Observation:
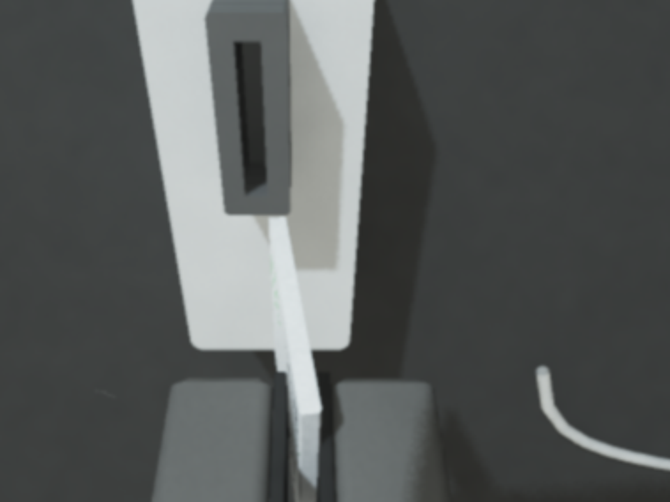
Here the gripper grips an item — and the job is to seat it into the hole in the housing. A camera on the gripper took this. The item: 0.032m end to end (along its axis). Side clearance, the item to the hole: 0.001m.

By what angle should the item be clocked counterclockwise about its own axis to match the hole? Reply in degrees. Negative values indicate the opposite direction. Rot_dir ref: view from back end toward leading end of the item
0
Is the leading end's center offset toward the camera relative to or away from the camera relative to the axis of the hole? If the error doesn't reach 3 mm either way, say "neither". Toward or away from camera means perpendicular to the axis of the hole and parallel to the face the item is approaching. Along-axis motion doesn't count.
Away
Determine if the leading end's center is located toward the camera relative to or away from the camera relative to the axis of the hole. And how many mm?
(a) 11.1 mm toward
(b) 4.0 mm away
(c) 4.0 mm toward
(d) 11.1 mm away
d
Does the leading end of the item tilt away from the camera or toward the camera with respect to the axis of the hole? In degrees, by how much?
Toward, 1°
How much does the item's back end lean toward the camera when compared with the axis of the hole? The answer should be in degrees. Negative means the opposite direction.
-1
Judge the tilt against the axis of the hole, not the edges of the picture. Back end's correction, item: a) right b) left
b
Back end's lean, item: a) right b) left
a
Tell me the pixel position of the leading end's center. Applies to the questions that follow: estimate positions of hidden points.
(279, 286)
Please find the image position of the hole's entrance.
(252, 125)
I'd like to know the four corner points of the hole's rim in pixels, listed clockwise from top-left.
(233, 41), (261, 41), (267, 195), (244, 195)
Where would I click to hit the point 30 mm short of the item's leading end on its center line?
(306, 464)
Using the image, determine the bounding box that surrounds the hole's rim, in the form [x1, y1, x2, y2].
[233, 41, 267, 195]
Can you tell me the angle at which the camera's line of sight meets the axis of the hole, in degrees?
25°
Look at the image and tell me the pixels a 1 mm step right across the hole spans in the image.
6.1
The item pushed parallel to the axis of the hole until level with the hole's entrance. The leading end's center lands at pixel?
(283, 190)
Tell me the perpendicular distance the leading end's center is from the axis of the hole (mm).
12.8 mm
